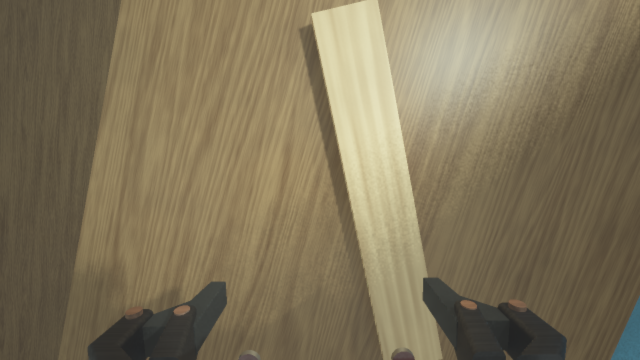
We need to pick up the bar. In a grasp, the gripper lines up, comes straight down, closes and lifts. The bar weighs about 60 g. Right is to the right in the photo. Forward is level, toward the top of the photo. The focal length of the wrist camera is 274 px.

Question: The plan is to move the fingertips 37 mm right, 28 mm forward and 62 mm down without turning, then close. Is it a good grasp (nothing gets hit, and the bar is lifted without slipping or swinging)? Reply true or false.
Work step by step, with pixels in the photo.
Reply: Open fingertips: [319, 196] and [448, 194]
Their height above the table: 7 mm
Way in: clear.
The fingers overlap it by 6 mm from their tips.
Width at the pads: 38 mm
Once gripped, the pads press on it about 10° from head-on.
Weight: about 60 g
Center of mass: [379, 197], 2 mm horizontally from the middle of where it's gripped
The pads can hold that.
Answer: true

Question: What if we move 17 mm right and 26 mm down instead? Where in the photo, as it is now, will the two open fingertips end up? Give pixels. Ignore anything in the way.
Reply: [279, 265] and [439, 262]

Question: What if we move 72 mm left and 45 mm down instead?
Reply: [126, 250] and [265, 247]

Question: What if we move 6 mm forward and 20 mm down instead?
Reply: [240, 258] and [407, 255]

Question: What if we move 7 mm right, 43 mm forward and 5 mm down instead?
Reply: [243, 185] and [441, 181]

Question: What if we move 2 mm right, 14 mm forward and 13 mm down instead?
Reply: [239, 246] and [418, 243]

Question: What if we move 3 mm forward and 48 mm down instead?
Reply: [255, 243] and [392, 240]
